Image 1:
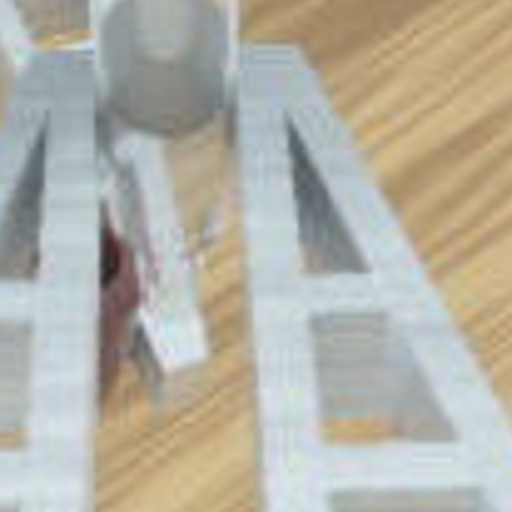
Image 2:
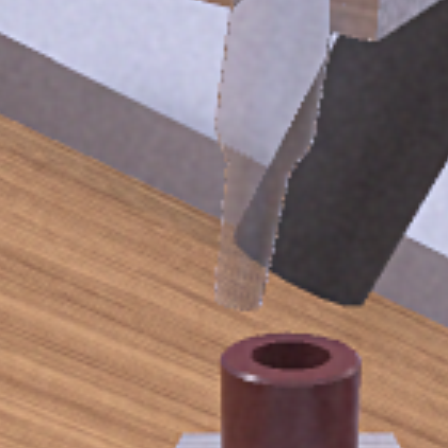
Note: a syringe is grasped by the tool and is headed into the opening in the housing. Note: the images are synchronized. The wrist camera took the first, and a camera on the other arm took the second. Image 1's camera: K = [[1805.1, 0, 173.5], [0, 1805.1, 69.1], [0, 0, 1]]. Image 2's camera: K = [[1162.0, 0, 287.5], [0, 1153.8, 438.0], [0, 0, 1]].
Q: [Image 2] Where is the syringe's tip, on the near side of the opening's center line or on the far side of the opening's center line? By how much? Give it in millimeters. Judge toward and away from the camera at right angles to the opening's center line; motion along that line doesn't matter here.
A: 7 mm to the far side

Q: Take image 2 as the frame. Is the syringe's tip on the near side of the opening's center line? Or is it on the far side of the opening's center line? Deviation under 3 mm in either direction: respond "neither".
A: far side

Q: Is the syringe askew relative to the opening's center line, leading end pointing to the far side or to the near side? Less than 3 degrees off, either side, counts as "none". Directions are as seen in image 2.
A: far side

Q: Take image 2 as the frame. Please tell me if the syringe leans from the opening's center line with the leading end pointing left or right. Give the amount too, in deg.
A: 8.4 degrees left

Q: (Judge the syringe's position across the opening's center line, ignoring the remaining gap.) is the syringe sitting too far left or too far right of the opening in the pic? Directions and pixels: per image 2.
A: too far left

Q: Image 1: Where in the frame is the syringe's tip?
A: (170, 295)

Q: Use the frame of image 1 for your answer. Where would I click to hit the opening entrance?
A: (76, 256)

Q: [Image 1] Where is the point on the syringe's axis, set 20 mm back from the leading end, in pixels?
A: (168, 180)

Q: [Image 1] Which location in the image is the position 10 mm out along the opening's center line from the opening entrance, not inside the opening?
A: (90, 201)

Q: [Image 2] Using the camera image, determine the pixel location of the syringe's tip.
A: (237, 300)

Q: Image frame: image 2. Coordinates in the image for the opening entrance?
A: (290, 355)

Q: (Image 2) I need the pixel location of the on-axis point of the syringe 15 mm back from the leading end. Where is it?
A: (261, 149)

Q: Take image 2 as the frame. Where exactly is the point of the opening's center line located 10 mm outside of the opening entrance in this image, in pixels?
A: (292, 250)

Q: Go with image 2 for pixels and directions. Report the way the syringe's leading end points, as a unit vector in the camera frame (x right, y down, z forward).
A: [-0.16, 0.87, 0.47]

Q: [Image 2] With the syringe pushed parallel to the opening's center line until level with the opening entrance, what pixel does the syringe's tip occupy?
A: (237, 329)

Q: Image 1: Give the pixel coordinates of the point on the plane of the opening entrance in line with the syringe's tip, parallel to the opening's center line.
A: (165, 310)
